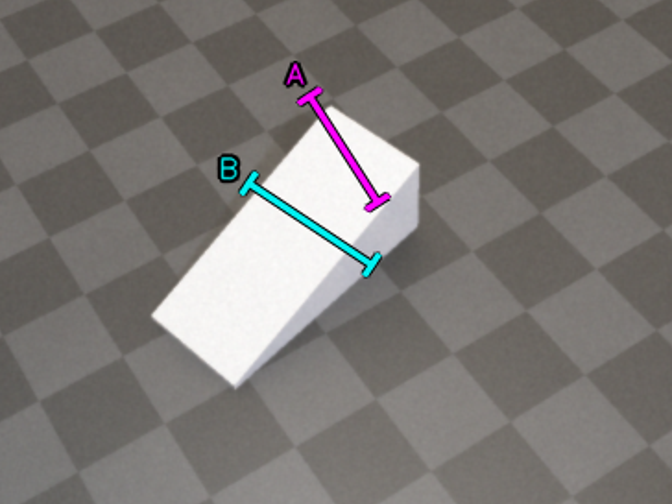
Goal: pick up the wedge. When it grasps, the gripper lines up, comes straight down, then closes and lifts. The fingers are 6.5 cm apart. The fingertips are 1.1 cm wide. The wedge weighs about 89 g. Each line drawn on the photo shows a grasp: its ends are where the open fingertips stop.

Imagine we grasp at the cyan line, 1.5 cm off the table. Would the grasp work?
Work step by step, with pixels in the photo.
Open fingertips: (248, 183) and (371, 264)
Way in: clear.
The fingers overlap it by 1.2 cm from their tips.
Width at the pads: 4.6 cm
Once gripped, the pads press on it head-on.
Weight: about 89 g
Center of mass: (312, 230), 0.1 cm horizontally from the middle of where it's gripped
The pads can hold that.
Answer: Yes
